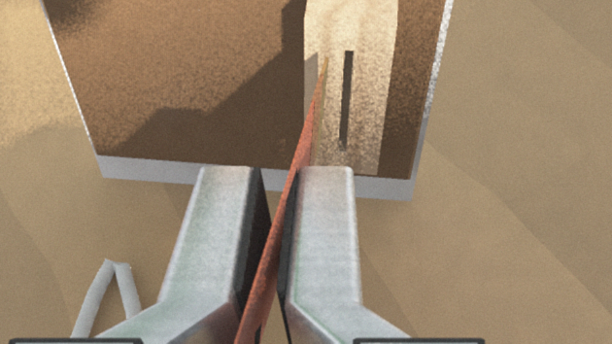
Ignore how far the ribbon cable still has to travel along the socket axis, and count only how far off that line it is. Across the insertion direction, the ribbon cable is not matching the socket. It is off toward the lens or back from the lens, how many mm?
Toward the lens, 3 mm.

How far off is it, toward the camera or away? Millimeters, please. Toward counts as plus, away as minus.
+3 mm

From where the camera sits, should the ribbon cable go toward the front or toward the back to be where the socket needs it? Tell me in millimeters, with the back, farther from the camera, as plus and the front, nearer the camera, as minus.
+3 mm

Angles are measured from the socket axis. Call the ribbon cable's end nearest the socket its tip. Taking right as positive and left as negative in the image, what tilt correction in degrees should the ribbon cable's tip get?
-8°

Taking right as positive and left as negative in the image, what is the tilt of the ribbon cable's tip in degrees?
8°

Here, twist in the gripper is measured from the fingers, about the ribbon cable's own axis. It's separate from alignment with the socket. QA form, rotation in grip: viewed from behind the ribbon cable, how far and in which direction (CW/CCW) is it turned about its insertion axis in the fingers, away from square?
7° CW

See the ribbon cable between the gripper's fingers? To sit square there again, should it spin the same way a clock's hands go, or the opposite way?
It should spin the opposite way to a clock's hands, by 7°.

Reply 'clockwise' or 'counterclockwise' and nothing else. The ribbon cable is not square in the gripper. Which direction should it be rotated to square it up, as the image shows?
counterclockwise

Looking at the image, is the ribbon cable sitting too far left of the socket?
Yes

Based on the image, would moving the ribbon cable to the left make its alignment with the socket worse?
Yes

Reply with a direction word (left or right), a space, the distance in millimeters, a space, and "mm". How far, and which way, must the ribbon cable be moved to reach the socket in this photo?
right 4 mm

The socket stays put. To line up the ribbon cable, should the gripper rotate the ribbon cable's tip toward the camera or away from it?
Rotate the tip 5° away from the camera.

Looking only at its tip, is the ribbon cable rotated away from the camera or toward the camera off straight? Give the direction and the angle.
Toward the camera, 5°

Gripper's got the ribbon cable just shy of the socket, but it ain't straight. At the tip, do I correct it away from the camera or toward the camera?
Away

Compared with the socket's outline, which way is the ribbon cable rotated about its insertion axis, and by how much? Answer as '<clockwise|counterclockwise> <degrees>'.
clockwise 3

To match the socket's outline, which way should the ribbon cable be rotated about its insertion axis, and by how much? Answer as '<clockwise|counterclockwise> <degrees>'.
counterclockwise 3

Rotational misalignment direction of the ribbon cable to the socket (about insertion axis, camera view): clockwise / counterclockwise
clockwise
